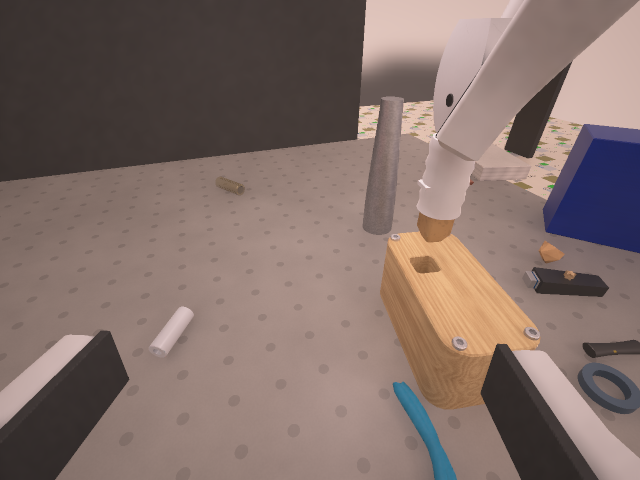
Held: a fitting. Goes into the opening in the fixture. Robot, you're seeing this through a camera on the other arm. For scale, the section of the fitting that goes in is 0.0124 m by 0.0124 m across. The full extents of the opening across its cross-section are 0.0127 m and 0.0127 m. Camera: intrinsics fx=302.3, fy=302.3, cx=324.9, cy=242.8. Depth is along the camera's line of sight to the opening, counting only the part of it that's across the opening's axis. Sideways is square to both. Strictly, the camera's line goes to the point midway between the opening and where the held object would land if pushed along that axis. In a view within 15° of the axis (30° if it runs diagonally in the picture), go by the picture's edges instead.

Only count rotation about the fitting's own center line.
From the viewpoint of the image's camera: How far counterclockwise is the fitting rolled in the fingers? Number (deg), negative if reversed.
30

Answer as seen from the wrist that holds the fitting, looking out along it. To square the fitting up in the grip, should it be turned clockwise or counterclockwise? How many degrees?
30° clockwise

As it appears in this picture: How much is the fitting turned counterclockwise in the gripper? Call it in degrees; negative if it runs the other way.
30

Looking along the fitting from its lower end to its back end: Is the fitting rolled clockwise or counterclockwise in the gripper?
Clockwise
